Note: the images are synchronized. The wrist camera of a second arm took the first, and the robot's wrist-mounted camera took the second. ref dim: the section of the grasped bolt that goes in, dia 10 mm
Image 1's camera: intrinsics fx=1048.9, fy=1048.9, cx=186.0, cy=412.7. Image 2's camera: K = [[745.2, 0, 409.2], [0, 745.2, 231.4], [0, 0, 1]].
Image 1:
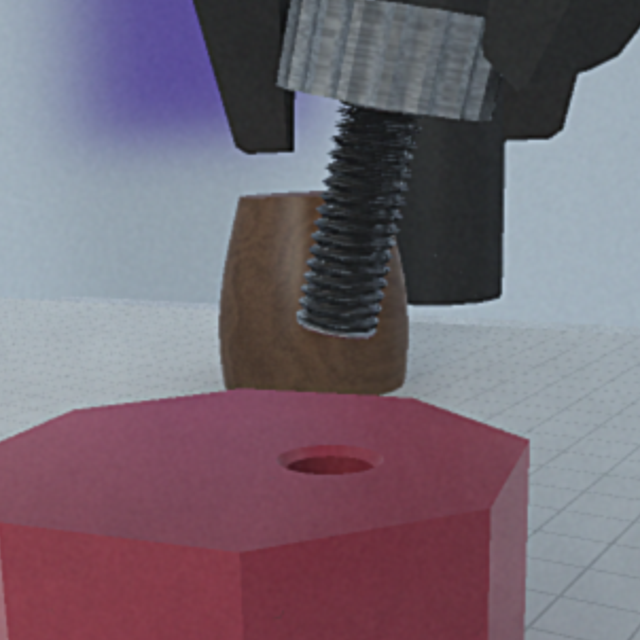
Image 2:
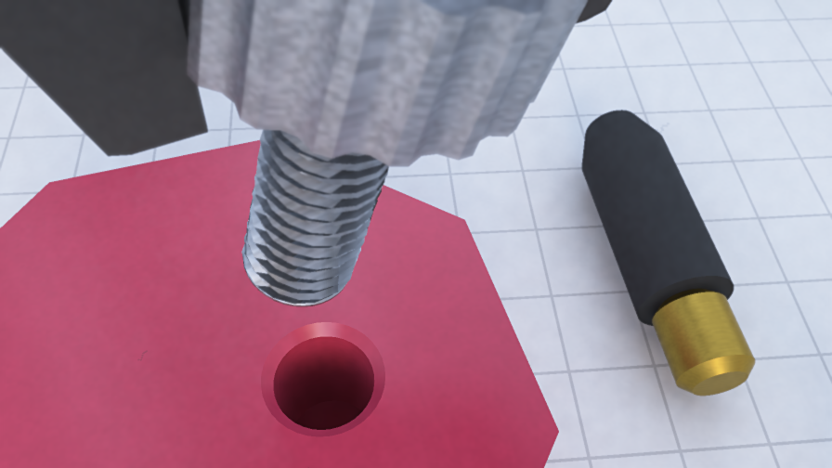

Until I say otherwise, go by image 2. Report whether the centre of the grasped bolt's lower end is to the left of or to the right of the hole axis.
Left
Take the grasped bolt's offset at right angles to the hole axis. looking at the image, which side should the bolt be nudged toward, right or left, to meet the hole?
right
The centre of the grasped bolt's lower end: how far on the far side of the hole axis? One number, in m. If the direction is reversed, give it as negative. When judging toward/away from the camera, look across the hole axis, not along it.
0.0042
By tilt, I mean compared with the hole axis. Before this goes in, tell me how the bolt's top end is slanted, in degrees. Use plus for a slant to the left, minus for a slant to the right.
-13°
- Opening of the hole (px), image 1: [329, 459]
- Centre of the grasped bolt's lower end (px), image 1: [335, 327]
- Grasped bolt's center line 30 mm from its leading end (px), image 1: [389, 68]
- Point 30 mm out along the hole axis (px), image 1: [325, 204]
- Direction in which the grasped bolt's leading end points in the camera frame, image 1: [-0.15, 0.93, 0.35]
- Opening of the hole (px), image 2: [323, 376]
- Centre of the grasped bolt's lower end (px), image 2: [297, 262]
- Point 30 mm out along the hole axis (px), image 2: [298, 193]
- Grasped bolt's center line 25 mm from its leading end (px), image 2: [355, 40]
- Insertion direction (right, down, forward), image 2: [-0.03, 0.59, 0.81]
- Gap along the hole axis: 0.0152 m
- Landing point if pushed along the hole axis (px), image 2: [310, 342]
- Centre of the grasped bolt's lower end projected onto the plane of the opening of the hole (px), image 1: [337, 449]
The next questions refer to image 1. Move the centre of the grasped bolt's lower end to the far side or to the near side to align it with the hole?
Near side
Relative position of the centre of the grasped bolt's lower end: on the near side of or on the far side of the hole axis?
Far side
